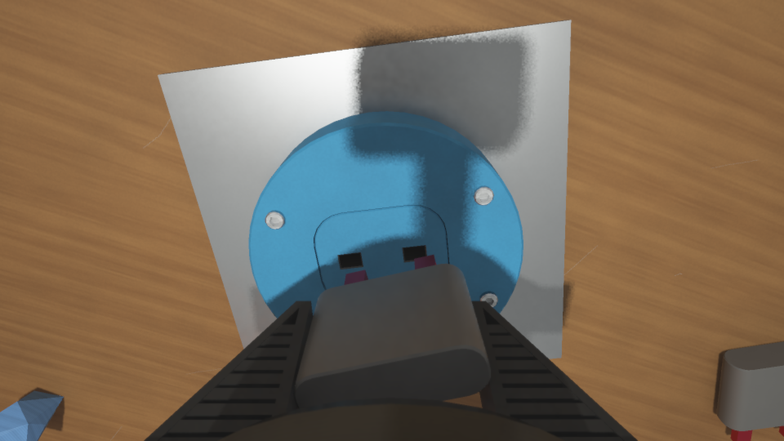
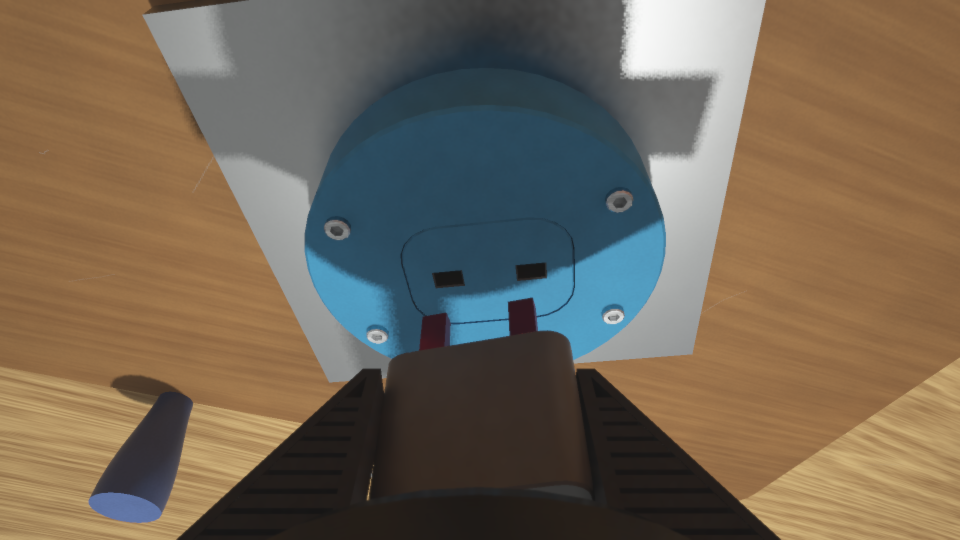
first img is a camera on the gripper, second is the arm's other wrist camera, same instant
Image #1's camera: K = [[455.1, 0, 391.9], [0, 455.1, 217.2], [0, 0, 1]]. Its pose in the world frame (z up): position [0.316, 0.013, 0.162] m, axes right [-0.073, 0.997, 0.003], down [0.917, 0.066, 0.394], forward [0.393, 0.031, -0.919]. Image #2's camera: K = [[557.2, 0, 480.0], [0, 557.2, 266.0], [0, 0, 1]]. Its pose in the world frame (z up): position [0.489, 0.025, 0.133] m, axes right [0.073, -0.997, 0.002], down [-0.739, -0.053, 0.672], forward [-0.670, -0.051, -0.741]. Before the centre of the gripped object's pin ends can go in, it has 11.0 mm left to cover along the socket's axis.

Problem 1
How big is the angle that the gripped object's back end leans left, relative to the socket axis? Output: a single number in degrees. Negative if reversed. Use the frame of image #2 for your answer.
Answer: 0
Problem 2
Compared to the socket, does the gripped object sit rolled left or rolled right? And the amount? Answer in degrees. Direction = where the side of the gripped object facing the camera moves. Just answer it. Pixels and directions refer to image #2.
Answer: 7 deg left
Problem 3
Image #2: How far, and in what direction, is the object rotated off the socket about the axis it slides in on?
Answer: 7 degrees counterclockwise
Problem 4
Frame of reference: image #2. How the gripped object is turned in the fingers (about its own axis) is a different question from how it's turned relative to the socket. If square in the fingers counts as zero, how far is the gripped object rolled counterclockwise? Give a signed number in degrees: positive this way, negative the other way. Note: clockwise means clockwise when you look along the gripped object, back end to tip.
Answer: 14
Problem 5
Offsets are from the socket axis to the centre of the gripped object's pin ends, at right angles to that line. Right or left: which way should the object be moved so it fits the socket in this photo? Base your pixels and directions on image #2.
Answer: right
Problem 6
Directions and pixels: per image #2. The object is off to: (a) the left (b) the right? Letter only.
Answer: a
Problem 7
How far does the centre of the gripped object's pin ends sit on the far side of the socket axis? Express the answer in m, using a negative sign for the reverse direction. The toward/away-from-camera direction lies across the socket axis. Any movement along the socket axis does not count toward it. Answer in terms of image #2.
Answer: 0.0018
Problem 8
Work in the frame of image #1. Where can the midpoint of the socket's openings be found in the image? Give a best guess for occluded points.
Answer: (382, 257)
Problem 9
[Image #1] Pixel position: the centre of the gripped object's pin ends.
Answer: (391, 268)
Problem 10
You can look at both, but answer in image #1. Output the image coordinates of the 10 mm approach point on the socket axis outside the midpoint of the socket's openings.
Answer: (382, 272)
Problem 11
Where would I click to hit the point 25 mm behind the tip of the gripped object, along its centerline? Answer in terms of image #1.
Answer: (391, 316)
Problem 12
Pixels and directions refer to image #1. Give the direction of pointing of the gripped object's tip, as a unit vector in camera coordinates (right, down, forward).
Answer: [0.00, -0.39, 0.92]
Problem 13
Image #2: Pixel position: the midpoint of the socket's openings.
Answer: (489, 275)
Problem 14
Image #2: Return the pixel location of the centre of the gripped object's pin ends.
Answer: (478, 310)
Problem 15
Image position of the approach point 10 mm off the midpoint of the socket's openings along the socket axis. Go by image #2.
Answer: (490, 302)
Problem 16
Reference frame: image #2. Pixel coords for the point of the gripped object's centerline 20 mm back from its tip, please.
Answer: (478, 375)
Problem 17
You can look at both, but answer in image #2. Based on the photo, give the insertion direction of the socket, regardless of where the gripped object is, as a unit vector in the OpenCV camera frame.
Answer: [0.00, -0.67, 0.74]
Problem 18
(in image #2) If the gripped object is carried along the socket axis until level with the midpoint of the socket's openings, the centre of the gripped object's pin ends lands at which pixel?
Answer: (478, 280)
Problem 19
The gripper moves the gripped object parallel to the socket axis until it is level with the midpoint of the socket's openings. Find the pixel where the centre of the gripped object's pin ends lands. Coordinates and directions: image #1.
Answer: (391, 252)
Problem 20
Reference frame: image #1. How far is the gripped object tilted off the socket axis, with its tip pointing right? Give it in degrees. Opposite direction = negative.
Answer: 0
